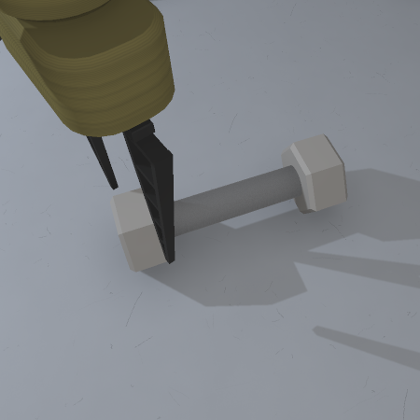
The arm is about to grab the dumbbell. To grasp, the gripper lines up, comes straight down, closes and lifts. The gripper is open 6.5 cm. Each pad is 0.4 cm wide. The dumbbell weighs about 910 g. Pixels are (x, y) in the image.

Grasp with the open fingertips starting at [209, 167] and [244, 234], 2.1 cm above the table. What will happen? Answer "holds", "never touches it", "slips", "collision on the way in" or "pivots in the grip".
holds
